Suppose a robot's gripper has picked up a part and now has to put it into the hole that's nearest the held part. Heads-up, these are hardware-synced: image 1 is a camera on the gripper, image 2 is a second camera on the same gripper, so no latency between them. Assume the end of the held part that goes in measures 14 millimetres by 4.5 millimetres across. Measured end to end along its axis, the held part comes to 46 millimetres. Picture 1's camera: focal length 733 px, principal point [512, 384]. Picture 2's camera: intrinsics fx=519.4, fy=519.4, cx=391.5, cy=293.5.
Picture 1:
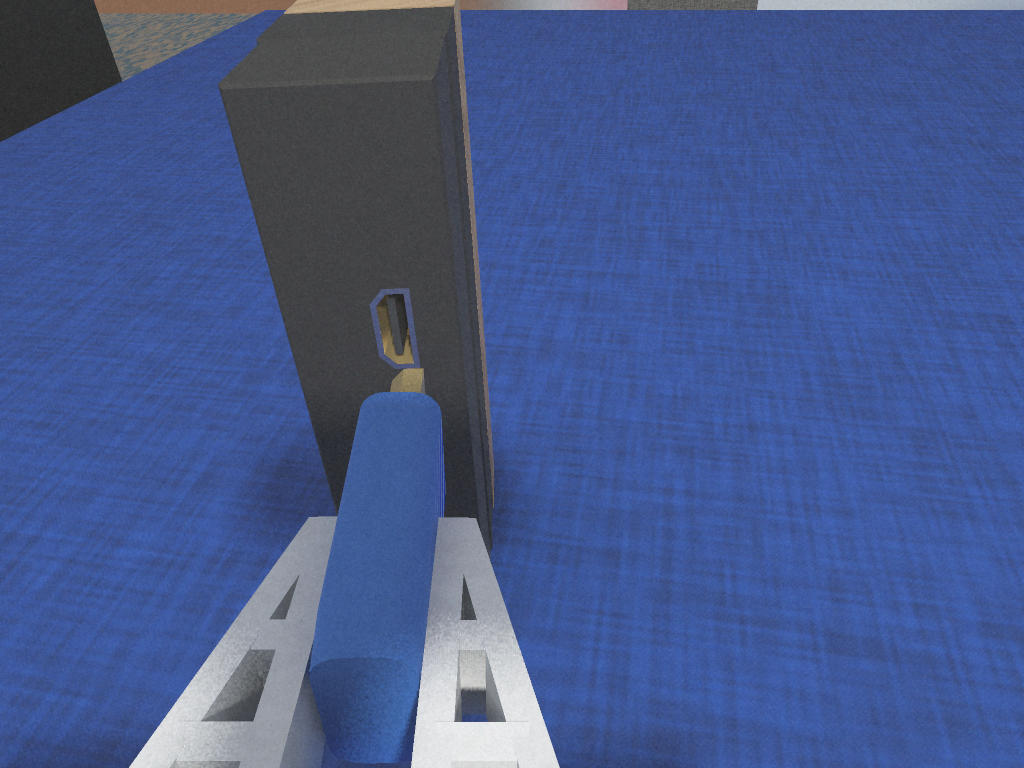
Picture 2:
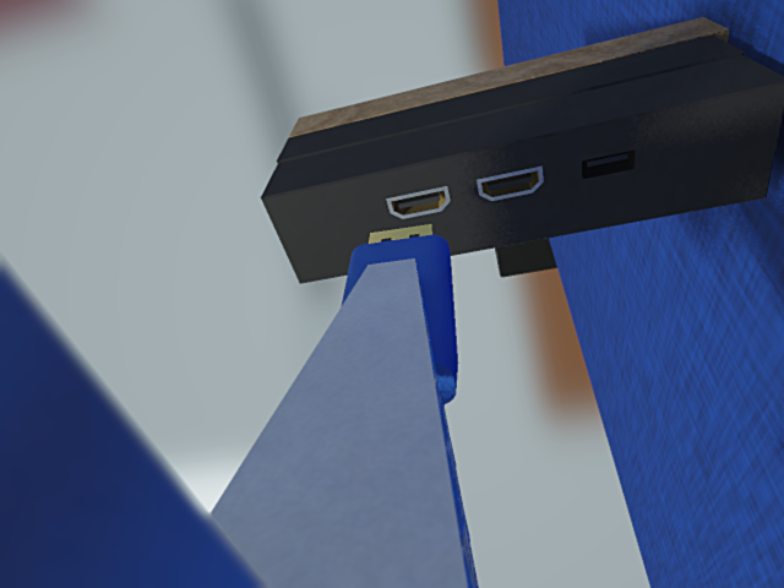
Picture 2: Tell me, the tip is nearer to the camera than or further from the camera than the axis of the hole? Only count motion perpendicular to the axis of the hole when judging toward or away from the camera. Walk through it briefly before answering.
Picture 2: tip at [402, 236], hole at [419, 203]
Picture 1: tip at [410, 406], hole at [394, 330]
Let g be the gap along the axis, d the offset away from picture 2's camera, and s the offset to the right in picture 2
s ≈ -3.8 mm
In picture 2 it looks 7.3 mm out along the axis: 0.48 g + 0.88 d + 0.02 s = 7.3
In picture 1 it looks 10.3 mm out along the axis: 0.57 g + 0.04 d + 0.82 s = 10.3
Solving: g = 23.9 mm, d = -4.6 mm
Answer: nearer
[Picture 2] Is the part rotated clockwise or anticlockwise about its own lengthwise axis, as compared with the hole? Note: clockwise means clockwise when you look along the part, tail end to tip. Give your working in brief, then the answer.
Across its tip, its midline runs from [372, 240] to [433, 232]
Matched to the hole, that would run from [372, 242] to [433, 230]
So it's rolled about 3° clockwise
Answer: clockwise
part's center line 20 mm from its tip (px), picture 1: [397, 511]
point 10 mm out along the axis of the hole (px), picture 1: [387, 365]
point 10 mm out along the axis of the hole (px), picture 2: [419, 223]
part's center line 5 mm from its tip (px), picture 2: [401, 248]
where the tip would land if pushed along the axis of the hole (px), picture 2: [405, 188]
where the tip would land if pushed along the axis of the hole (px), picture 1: [424, 316]
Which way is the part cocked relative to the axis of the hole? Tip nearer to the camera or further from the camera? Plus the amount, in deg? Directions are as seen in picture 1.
0°
